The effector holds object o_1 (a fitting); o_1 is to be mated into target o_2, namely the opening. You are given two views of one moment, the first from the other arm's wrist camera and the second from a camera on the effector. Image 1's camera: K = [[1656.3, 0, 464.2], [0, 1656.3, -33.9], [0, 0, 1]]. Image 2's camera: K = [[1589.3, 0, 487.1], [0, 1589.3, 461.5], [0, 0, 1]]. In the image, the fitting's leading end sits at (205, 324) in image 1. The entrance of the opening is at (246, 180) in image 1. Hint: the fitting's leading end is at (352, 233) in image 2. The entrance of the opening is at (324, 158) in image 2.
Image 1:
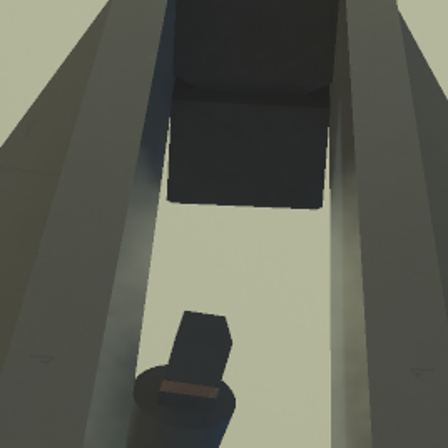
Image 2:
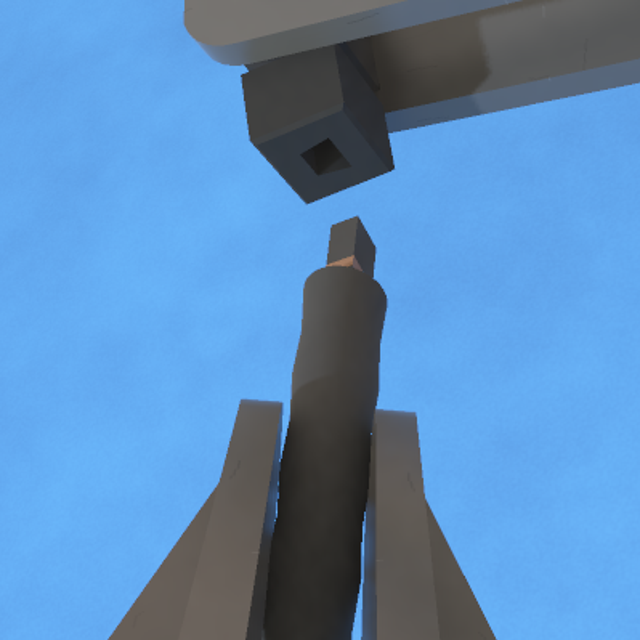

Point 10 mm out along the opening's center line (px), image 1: (238, 300)
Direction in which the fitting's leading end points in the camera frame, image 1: [0.29, -0.86, -0.43]
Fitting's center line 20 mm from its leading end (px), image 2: (331, 423)
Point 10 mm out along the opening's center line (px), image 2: (339, 248)
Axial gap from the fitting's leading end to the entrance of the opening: 10.8 mm
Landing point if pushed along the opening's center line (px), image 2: (336, 135)
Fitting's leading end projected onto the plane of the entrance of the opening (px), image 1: (212, 192)

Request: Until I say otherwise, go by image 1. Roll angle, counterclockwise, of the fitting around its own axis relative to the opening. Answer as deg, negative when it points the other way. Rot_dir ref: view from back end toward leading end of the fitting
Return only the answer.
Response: -4

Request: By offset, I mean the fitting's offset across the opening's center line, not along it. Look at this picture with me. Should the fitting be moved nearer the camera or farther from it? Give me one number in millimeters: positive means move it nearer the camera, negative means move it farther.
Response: -2.3 mm

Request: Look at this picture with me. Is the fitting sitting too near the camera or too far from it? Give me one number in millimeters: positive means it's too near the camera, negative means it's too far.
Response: +2.3 mm

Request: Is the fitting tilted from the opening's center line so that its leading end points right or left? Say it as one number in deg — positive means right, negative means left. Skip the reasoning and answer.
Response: 10

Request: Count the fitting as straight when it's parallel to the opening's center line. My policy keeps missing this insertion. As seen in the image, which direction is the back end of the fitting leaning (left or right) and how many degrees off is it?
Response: Left, 10 degrees

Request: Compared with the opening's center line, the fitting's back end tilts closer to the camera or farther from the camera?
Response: Farther

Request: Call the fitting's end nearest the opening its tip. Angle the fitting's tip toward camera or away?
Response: away

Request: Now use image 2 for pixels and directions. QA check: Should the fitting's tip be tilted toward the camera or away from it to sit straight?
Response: The tip should be tilted 7° toward the camera.
